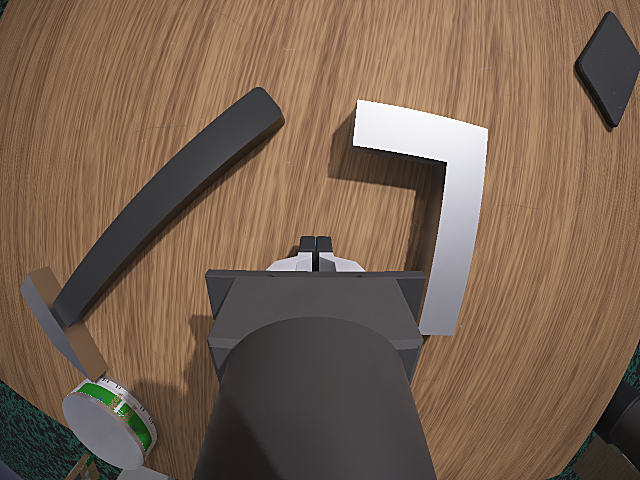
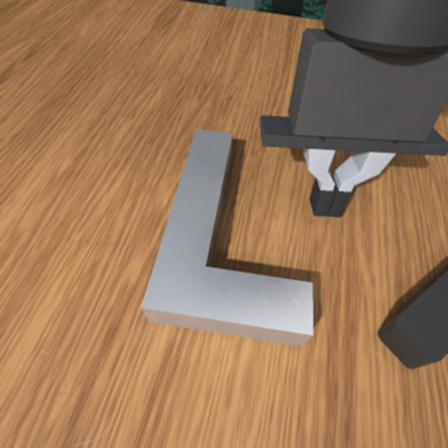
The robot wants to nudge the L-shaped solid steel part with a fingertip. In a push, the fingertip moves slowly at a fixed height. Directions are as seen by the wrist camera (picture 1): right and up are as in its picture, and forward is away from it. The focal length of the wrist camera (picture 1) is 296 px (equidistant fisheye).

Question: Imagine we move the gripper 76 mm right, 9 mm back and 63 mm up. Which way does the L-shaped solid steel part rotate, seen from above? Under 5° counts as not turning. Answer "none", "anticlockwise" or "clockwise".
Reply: clockwise

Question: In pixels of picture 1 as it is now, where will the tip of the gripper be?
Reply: (446, 140)

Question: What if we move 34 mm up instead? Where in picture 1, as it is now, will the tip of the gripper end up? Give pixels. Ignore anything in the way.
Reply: (315, 189)

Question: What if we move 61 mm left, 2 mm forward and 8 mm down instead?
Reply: (212, 263)

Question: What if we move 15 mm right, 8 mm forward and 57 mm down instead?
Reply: (340, 344)
